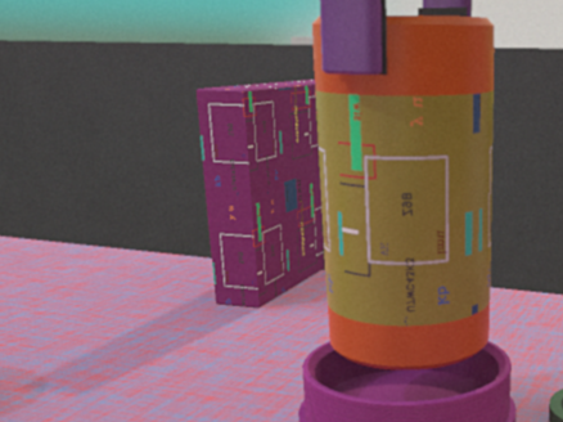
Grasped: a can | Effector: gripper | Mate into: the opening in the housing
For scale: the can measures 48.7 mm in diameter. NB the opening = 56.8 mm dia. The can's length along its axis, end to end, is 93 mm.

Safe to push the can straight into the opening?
Yes. It's lined up and straight, so guide it straight in.

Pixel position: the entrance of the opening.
(407, 360)

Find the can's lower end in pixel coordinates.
(410, 341)

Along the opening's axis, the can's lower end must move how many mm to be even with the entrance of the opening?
6 mm

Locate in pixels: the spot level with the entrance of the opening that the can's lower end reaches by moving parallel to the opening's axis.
(410, 359)

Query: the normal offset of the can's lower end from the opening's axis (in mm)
1
